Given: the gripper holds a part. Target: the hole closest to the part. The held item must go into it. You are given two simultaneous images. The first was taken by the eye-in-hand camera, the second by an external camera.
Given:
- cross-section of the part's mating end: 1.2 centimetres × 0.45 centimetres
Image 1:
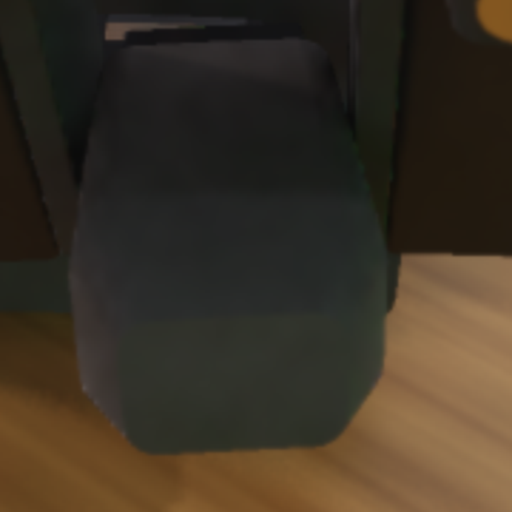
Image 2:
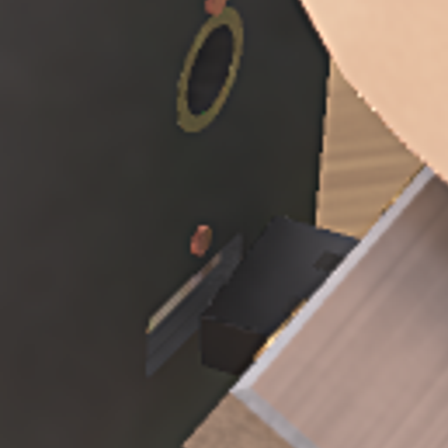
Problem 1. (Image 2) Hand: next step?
Tilt the part's rear end 4.5 degrees down in the image, pivoting on its tip. Twist it 4.4 degrees clockwise, as seen from its rear end. Move the part 2.0 mm down in the image and 2.1 mm closer to the camera. Then push it straight in.
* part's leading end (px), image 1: [213, 55]
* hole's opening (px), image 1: [173, 48]
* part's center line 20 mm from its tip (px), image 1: [219, 158]
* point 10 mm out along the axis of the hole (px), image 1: [160, 98]
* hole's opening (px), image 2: [194, 304]
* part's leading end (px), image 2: [237, 288]
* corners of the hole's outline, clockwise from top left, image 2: [148, 320], [242, 229], [237, 288], [145, 380]
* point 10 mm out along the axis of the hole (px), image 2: [325, 354]
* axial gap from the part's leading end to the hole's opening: 1.6 mm
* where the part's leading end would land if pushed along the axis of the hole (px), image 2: [216, 280]
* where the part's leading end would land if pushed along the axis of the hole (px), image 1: [214, 47]
